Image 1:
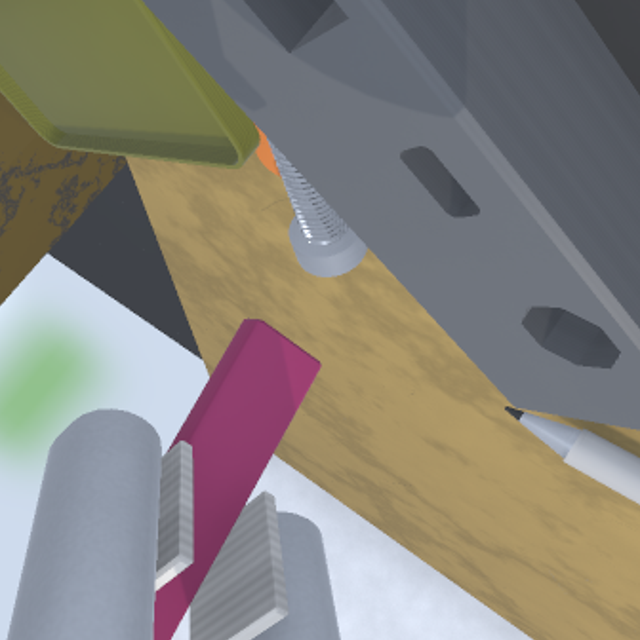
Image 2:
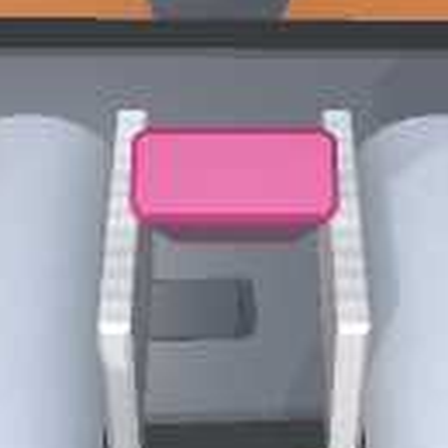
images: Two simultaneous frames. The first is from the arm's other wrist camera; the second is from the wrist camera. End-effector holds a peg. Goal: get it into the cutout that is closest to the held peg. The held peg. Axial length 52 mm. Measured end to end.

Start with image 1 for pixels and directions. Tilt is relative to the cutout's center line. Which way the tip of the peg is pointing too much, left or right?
It points too much to the left.

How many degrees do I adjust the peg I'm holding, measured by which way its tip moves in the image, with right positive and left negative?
7°

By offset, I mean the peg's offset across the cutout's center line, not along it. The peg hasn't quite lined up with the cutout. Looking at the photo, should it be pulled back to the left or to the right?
It should be pulled back to the right.

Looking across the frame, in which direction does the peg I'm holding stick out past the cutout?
To the left.

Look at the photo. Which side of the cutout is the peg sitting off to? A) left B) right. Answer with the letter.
A

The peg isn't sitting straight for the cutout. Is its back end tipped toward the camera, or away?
Away

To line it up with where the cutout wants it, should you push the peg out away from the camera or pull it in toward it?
Pull in

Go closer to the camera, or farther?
Closer.

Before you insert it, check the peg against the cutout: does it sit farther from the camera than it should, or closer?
Farther
